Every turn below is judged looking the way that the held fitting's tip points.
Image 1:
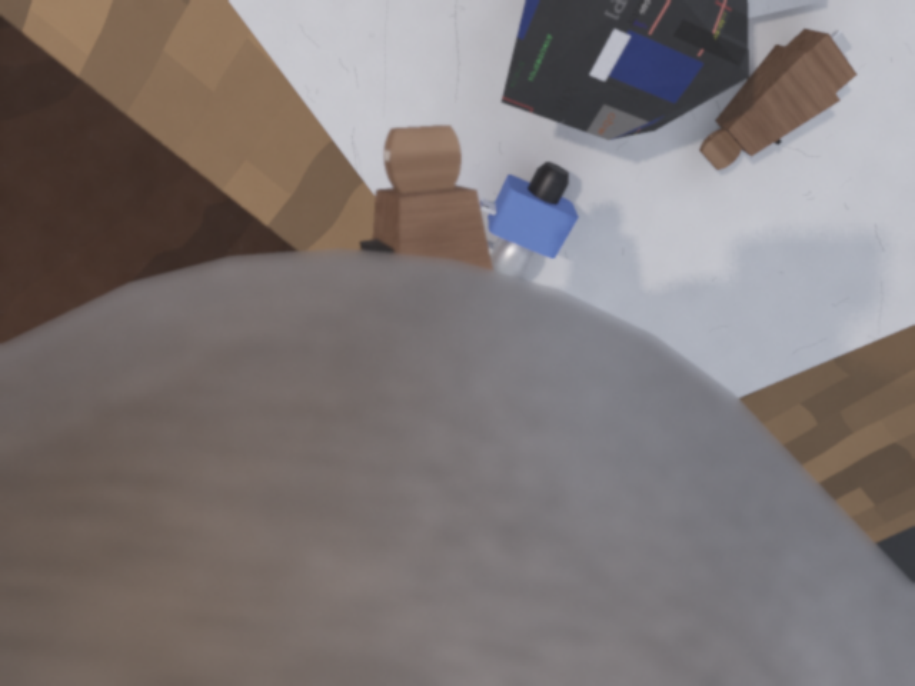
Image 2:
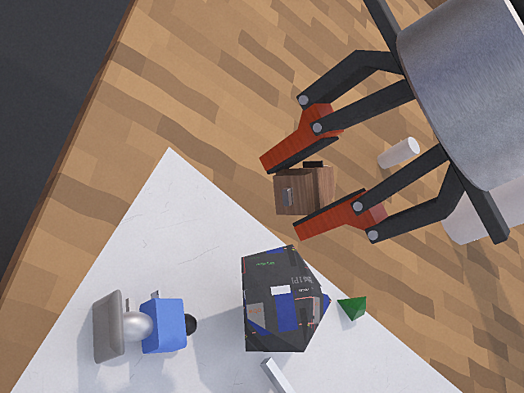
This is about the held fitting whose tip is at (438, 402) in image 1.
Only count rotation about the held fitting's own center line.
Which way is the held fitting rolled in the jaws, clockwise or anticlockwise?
anticlockwise

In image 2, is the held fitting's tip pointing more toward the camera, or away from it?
toward

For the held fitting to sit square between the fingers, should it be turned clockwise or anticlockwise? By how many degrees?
clockwise, 26°
